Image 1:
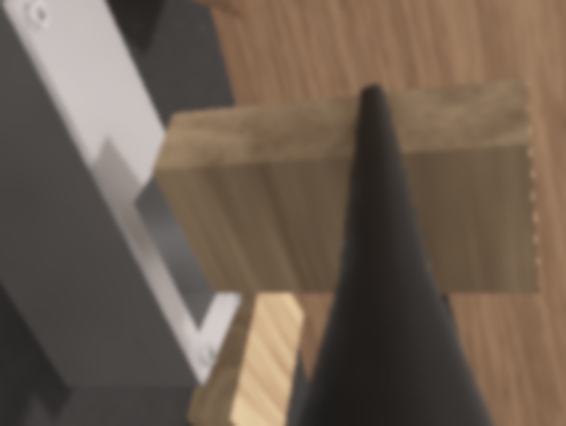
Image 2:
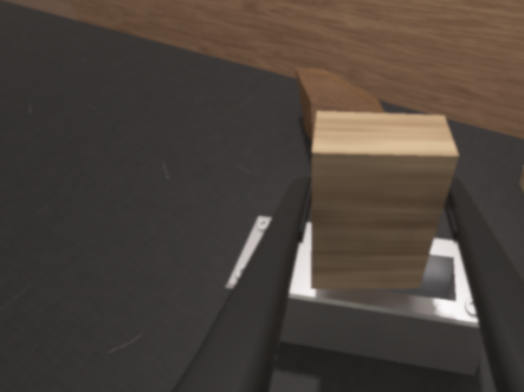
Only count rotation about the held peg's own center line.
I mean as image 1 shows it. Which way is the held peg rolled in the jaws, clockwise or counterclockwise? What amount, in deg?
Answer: Counterclockwise, 3°
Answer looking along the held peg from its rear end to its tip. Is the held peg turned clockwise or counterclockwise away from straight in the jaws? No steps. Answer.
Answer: Counterclockwise
